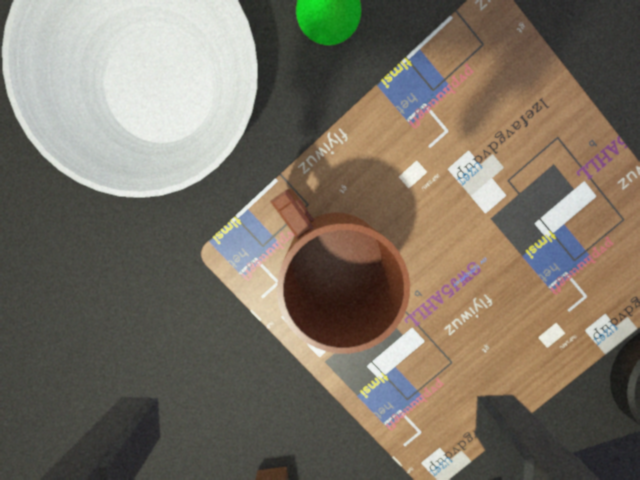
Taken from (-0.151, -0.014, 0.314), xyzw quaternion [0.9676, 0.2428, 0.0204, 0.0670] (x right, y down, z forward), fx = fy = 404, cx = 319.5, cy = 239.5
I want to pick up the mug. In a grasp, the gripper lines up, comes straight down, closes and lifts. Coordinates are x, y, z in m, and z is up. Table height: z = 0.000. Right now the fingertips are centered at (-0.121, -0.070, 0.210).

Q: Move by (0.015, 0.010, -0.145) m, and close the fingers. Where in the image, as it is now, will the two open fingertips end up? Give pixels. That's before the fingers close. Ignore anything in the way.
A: (276, 282) and (414, 281)

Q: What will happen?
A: It's held firmly, and lifts cleanly.

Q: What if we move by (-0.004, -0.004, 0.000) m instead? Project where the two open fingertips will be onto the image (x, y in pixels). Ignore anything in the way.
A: (138, 422) and (453, 420)

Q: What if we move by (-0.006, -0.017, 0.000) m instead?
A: (114, 459) and (425, 457)
